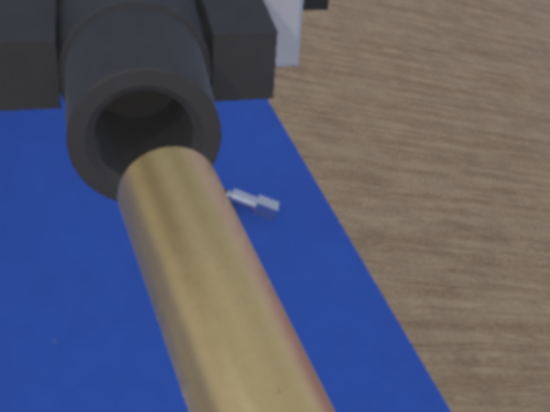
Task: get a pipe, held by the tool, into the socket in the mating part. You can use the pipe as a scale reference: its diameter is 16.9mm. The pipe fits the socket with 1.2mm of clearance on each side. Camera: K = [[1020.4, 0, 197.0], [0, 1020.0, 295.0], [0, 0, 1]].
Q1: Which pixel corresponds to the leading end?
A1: (167, 191)
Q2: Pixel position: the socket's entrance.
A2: (144, 140)
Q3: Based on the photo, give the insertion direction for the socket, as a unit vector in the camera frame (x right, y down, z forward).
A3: [-0.11, -0.61, 0.78]
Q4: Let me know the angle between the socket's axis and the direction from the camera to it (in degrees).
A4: 29
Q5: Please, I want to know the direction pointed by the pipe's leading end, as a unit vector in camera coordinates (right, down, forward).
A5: [-0.24, -0.60, 0.77]
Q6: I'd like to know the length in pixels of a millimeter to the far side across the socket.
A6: 4.6
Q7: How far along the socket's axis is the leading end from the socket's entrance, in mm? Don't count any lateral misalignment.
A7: 28.9 mm
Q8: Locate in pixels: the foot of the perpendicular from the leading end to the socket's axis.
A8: (156, 224)
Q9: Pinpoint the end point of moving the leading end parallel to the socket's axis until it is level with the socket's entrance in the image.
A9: (154, 110)
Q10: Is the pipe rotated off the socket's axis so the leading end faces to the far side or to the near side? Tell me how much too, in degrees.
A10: 1° to the near side
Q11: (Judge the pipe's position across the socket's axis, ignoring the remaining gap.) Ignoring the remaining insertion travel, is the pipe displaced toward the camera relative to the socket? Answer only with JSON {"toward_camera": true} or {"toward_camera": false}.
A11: {"toward_camera": true}
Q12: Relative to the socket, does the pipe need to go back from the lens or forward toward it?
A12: Back from the lens, 6.1 mm.
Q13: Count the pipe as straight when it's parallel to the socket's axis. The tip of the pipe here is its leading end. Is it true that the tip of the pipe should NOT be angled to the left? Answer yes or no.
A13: yes
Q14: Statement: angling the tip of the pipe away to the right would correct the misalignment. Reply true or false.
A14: true
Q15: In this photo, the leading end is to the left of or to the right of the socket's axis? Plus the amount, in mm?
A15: 2.7 mm right
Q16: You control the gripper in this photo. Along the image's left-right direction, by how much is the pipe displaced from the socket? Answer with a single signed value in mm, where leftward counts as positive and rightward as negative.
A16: -2.7 mm
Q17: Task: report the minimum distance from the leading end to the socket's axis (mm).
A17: 6.6
